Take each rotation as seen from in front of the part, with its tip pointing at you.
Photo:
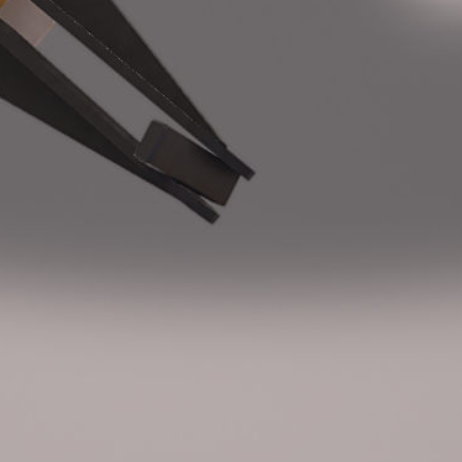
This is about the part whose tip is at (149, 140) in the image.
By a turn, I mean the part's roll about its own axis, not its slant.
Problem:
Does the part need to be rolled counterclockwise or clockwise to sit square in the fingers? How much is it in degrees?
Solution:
Clockwise, 13°
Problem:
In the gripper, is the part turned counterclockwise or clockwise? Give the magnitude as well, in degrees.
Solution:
Counterclockwise, 13°
